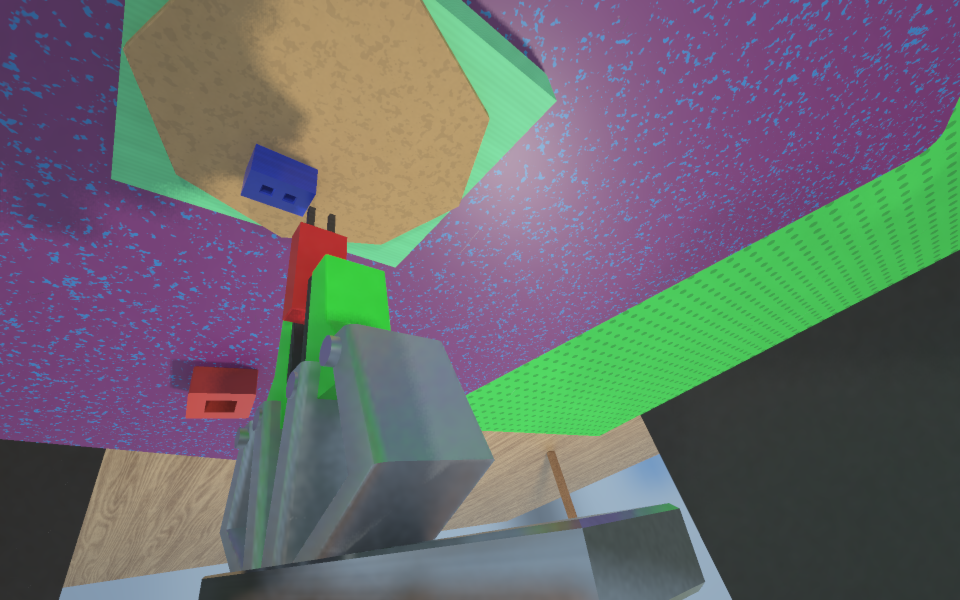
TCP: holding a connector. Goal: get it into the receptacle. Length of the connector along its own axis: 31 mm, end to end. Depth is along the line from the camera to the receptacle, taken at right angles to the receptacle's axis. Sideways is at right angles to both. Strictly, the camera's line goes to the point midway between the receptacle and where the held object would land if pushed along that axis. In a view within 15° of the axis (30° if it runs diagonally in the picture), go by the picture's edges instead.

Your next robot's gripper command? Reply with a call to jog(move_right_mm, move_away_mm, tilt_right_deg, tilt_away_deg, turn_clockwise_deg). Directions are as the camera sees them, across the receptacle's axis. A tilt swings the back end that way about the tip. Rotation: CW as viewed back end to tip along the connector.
jog(-10.0, -2.2, 0, 0, 0)
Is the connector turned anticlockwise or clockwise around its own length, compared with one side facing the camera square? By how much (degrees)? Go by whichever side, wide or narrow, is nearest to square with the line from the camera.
18 deg clockwise
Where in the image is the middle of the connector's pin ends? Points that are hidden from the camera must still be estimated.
(321, 212)
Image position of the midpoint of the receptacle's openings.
(278, 194)
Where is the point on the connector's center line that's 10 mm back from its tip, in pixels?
(319, 243)
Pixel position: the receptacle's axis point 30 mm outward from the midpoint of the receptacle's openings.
(262, 301)
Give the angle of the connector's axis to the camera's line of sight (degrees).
47
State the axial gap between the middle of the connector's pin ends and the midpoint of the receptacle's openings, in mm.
1.1
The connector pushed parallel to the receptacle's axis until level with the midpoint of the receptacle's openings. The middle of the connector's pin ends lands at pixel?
(322, 209)
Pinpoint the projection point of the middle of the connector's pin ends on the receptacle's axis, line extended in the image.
(278, 198)
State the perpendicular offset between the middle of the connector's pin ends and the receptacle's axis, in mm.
10.3
